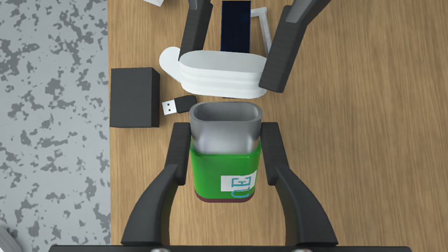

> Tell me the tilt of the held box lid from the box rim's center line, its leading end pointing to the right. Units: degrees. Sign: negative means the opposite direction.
-3
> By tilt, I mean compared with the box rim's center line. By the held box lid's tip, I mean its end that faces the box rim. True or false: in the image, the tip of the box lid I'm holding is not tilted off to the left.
False
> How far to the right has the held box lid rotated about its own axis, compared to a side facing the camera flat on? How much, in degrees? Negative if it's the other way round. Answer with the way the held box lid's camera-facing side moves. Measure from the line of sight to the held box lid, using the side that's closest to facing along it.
-4
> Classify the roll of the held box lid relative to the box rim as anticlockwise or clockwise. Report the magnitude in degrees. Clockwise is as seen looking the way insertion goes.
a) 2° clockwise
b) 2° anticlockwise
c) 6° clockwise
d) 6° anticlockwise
c
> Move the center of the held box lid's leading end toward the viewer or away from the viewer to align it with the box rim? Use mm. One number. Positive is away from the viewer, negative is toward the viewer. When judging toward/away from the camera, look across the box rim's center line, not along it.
-8
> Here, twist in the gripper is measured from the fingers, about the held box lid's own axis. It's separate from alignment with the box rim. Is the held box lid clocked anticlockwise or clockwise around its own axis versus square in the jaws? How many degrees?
32° anticlockwise
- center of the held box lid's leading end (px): [224, 85]
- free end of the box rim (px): [225, 111]
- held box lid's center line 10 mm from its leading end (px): [225, 65]
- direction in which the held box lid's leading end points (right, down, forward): [-0.04, 0.79, 0.61]
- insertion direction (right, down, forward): [0.01, 0.79, 0.61]
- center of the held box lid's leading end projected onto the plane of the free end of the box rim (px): [223, 103]
